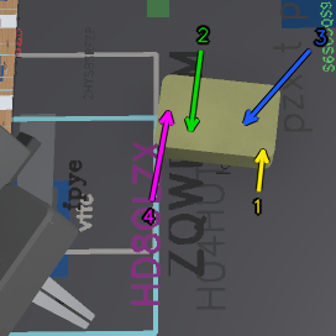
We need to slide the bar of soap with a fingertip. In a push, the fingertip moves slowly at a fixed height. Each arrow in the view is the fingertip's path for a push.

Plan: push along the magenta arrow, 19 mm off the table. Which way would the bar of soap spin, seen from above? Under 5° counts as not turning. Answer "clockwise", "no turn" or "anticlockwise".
clockwise
